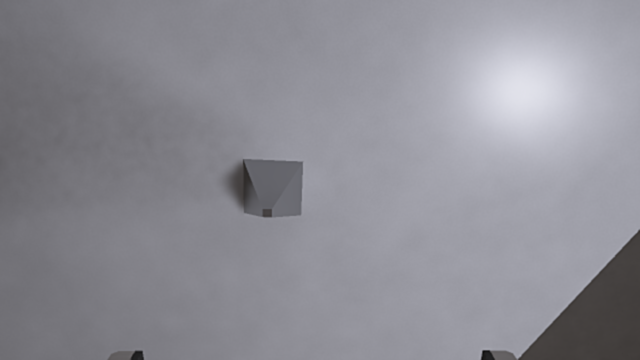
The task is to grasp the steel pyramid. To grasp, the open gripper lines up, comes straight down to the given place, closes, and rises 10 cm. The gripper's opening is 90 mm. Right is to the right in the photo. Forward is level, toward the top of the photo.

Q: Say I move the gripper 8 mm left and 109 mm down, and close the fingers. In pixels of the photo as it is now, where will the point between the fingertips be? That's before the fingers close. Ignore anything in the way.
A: [296, 196]

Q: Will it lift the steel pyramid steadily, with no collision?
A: Yes.
